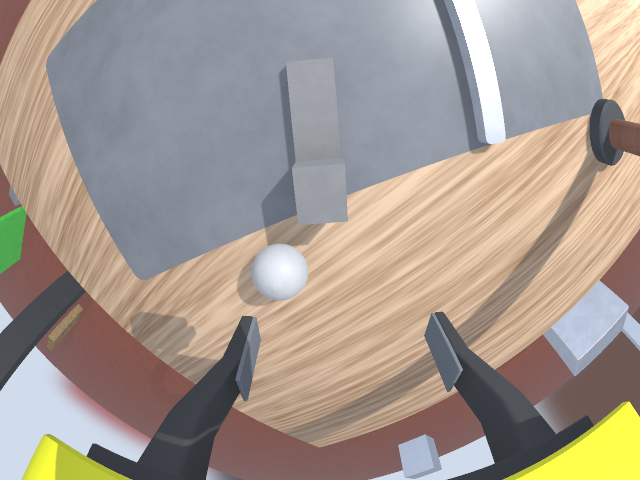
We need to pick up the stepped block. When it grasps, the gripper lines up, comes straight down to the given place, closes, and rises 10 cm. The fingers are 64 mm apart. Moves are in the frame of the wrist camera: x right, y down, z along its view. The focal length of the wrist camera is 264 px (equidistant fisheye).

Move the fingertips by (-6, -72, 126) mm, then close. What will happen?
It's held firmly, and lifts cleanly.

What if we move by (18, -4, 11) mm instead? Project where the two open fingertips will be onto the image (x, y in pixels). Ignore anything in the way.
(308, 310) and (455, 303)

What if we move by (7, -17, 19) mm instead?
(282, 277) and (426, 275)

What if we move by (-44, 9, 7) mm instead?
(171, 334) and (314, 345)

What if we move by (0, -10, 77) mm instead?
(285, 275) and (382, 274)

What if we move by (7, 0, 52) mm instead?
(292, 298) and (404, 296)

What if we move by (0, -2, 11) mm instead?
(264, 316) and (417, 313)

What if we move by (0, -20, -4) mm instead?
(254, 278) and (435, 275)

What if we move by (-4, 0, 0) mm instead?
(248, 327) and (417, 325)
